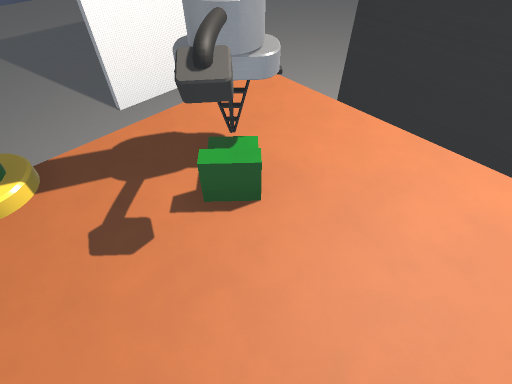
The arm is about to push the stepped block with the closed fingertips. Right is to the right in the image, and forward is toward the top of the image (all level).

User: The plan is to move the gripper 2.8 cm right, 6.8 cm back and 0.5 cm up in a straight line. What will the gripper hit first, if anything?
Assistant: The stepped block
